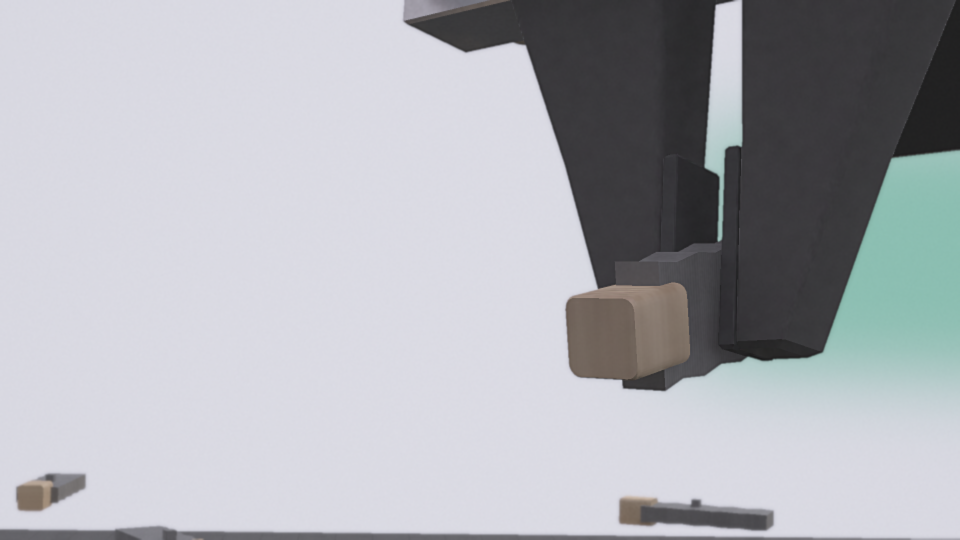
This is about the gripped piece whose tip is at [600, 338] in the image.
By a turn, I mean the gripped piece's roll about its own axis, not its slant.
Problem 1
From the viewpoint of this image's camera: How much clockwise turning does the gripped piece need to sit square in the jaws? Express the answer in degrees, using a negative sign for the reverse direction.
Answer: -4.8
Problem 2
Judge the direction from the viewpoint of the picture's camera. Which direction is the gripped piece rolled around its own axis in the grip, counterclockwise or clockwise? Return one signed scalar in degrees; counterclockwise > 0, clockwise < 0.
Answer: -4.8
